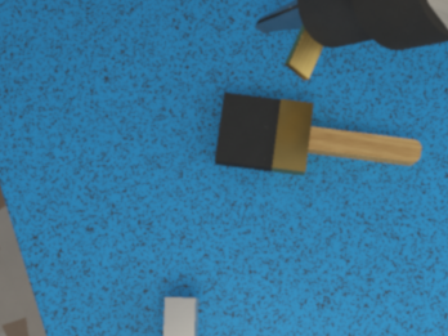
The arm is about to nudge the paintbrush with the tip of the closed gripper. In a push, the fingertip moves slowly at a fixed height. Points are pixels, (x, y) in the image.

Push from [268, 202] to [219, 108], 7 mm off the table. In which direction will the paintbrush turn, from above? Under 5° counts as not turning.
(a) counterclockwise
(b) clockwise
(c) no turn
b
